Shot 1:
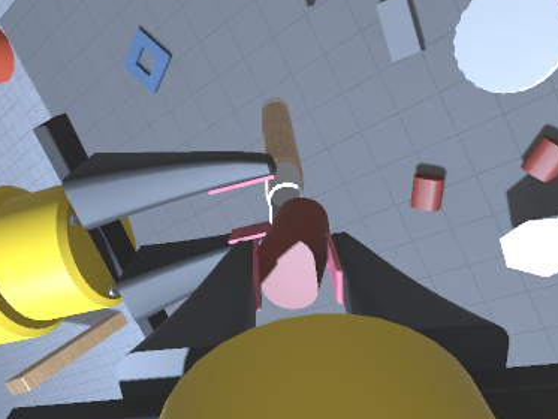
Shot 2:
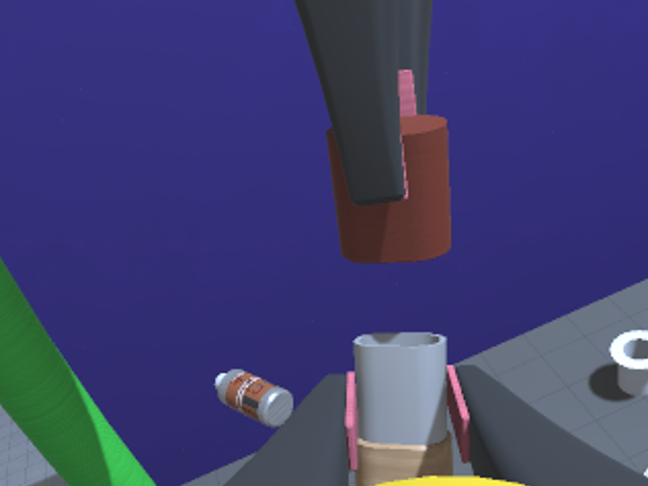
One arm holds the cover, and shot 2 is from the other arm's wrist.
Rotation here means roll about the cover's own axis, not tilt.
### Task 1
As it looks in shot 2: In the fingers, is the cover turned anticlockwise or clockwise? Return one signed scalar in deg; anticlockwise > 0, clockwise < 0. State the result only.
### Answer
4
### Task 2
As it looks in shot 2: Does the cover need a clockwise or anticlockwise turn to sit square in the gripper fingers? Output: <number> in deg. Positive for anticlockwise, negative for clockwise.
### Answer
-4
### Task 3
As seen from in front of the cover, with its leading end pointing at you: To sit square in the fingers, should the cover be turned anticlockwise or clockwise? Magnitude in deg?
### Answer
anticlockwise, 4°
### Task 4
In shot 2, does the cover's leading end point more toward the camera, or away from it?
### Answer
away
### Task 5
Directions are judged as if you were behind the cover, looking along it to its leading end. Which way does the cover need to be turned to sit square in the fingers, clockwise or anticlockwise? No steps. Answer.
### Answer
clockwise
